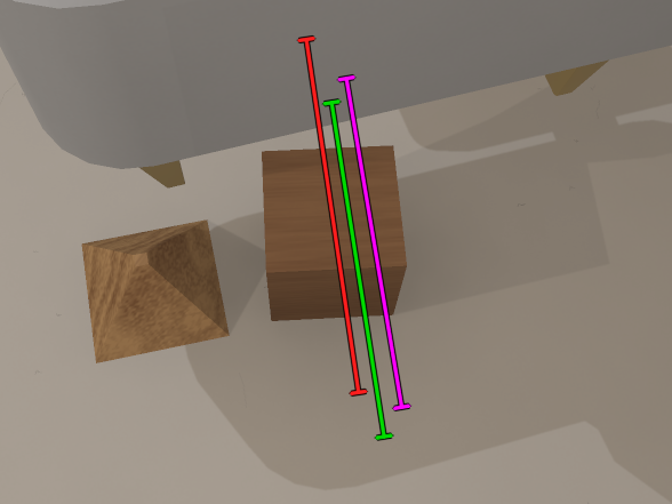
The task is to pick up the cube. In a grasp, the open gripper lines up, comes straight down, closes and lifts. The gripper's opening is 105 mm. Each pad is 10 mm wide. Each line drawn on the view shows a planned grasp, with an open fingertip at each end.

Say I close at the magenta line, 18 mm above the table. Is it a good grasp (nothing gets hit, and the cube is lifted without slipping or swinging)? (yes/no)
yes
